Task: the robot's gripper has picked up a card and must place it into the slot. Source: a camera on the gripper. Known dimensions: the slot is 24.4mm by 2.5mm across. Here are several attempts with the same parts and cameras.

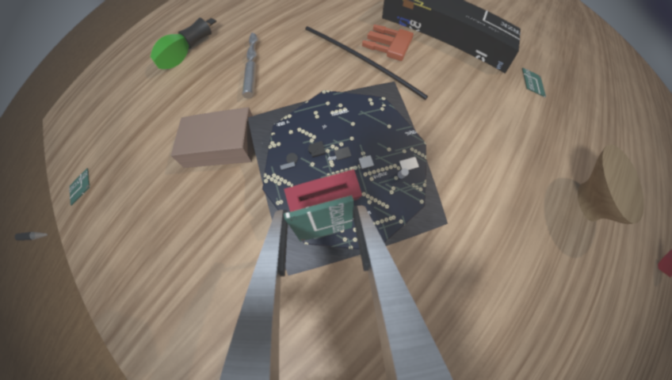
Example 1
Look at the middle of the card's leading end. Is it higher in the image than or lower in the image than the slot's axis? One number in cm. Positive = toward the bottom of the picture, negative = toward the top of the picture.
+1.96
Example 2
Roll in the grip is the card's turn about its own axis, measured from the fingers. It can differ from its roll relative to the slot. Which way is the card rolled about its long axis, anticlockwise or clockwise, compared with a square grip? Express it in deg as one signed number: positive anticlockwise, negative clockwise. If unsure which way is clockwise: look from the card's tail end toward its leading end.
+11
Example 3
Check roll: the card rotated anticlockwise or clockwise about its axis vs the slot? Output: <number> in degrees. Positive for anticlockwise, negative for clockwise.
-1
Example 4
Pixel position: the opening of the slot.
(323, 192)
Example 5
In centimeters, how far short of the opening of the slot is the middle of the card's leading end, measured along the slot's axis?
Unclear from nearly end-on: probably 0.00 to 1.40 cm. A look from the side would help.

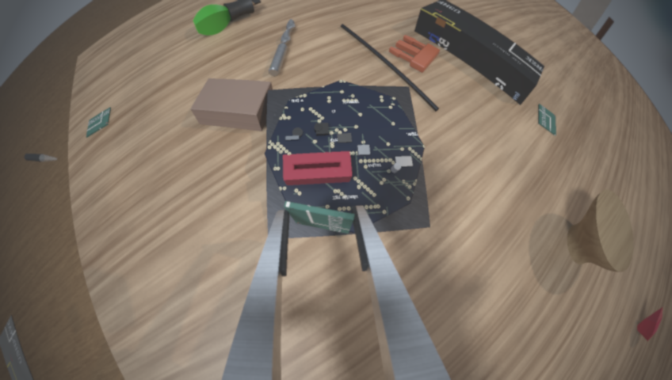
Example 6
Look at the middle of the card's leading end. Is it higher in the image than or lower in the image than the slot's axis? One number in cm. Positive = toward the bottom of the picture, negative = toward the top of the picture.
+3.22
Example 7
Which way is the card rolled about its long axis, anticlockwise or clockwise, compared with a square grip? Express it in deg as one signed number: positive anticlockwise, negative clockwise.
-15
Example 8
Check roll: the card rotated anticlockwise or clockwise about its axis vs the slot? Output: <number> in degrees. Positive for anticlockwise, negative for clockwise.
-15
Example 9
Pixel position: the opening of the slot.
(317, 165)
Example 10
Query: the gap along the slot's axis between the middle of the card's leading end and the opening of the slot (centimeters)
1.28

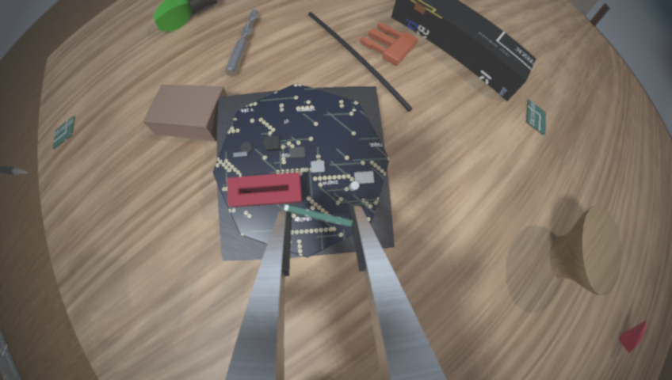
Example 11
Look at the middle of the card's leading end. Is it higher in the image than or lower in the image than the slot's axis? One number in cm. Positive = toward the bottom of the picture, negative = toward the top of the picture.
+1.29
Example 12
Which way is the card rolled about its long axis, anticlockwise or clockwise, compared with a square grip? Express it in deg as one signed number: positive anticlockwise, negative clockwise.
-17
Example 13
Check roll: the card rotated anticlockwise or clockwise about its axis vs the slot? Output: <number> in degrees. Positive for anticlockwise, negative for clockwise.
-18
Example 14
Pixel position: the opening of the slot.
(262, 189)
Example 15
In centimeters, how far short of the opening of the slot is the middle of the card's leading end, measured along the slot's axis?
Unclear from nearly end-on: probably 0.00 to 1.00 cm. A look from the side would help.

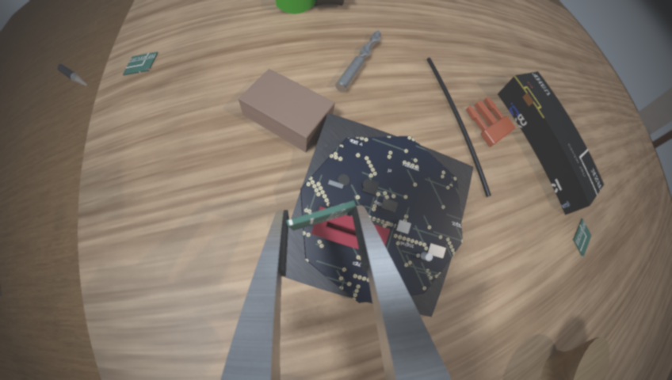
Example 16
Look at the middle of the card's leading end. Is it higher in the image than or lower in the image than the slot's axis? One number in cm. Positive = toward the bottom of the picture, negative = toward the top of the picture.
-0.51
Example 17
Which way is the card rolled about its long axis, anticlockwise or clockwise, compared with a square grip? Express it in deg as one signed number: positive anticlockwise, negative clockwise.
+14
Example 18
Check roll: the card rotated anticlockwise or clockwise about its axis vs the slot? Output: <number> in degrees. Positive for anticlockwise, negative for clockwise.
+35
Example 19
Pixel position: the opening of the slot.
(351, 231)
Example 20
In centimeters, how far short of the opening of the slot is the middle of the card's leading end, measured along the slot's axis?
Unclear from nearly end-on: probably 0.00 to 1.20 cm. A look from the side would help.

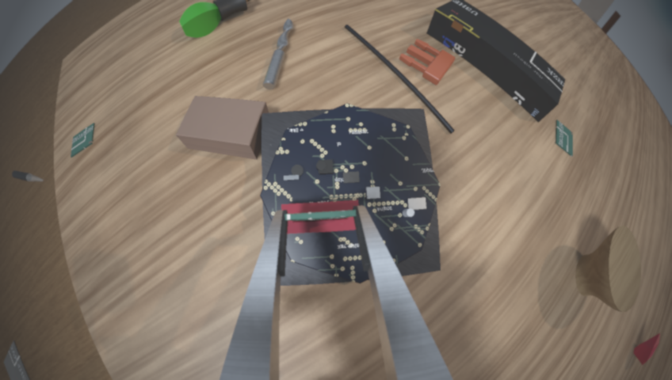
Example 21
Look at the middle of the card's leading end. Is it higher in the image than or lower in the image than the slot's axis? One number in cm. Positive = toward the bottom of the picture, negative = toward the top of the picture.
0.00
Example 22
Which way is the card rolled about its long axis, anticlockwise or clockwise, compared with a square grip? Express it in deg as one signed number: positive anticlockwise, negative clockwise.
0
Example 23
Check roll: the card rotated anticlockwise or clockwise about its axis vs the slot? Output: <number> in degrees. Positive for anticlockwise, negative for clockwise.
0
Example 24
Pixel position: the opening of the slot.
(320, 217)
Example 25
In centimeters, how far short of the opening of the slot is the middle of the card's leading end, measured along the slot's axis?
Unclear from nearly end-on: probably 0.00 to 0.70 cm. A look from the side would help.

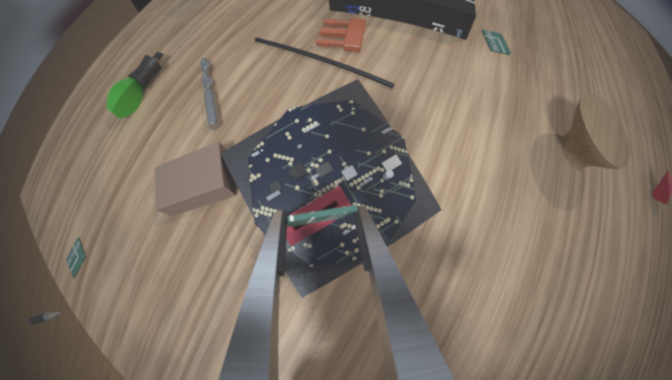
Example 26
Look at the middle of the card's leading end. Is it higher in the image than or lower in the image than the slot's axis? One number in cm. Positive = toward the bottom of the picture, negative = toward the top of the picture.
+0.24
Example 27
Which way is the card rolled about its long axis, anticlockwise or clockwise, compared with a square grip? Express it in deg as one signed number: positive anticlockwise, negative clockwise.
+7
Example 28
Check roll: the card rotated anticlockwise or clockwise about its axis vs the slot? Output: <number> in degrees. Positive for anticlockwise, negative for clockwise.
-21
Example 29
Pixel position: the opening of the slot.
(315, 216)
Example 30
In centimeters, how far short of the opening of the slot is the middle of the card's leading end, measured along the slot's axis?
Unclear from nearly end-on: probably 0.10 to 1.50 cm. A look from the side would help.
